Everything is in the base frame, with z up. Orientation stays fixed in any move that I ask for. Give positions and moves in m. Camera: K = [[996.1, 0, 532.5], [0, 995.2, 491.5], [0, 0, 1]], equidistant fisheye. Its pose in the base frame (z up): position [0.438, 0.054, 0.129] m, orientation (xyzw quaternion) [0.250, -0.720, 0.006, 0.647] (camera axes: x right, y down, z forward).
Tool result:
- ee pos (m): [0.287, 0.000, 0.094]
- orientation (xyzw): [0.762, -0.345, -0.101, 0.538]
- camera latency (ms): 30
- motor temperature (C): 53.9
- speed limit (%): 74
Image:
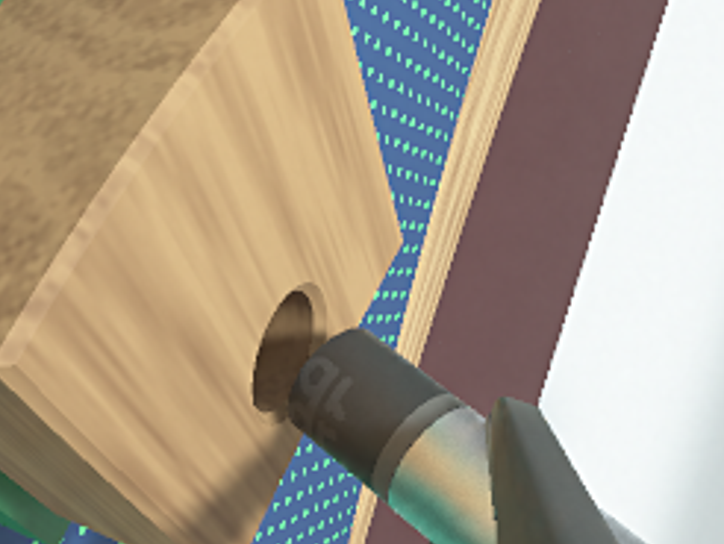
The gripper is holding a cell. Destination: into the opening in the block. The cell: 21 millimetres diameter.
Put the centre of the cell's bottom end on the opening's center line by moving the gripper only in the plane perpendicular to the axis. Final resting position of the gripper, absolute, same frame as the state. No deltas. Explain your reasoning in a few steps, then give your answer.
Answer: Now at [0.287, 0.000, 0.094]
Move by [0.008, 0.001, 0.000]
x: 0.287 + 0.008 = 0.295
y: 0.000 + 0.001 = 0.001
z: 0.094 + 0.000 = 0.094
=> [0.295, 0.001, 0.094]
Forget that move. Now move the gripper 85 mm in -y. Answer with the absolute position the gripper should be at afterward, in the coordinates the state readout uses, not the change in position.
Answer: [0.287, -0.085, 0.094]
